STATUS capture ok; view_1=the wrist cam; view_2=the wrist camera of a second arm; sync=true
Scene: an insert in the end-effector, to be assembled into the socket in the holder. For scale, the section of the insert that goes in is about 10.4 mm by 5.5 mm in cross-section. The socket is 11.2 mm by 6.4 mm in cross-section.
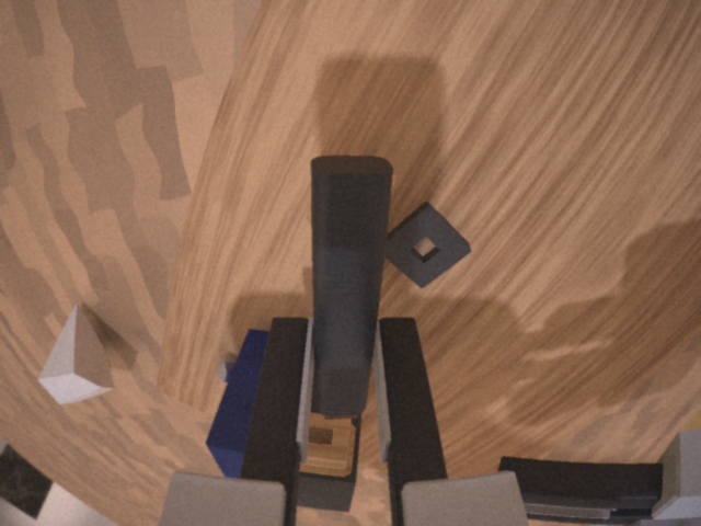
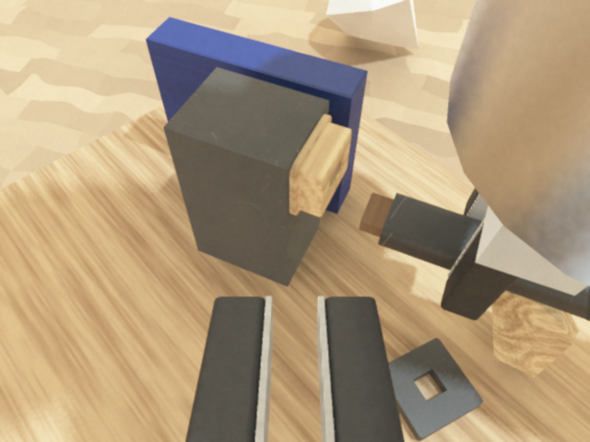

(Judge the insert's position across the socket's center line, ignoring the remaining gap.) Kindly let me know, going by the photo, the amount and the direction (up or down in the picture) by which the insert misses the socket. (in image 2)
Down, 7.7 mm
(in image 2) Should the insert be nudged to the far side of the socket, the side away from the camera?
Yes
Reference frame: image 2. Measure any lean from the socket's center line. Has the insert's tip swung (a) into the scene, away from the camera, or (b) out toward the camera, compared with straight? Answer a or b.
b
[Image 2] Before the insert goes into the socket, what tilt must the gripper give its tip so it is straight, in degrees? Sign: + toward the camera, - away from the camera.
-2°
